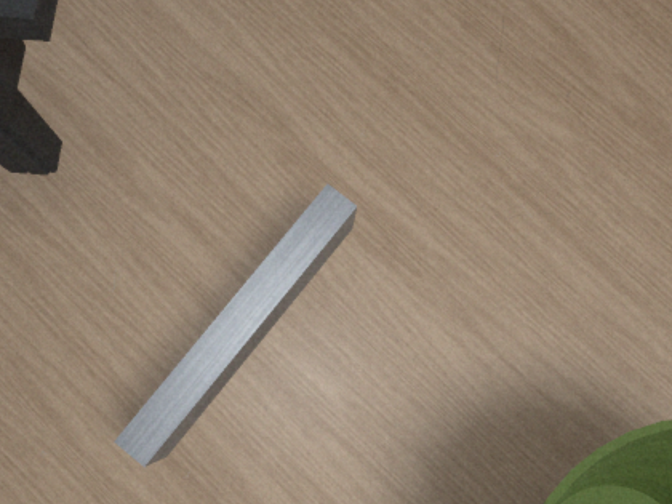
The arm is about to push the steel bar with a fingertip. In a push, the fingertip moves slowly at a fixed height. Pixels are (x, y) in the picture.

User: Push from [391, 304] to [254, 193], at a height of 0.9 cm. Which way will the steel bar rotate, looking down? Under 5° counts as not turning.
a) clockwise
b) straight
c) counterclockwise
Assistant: c
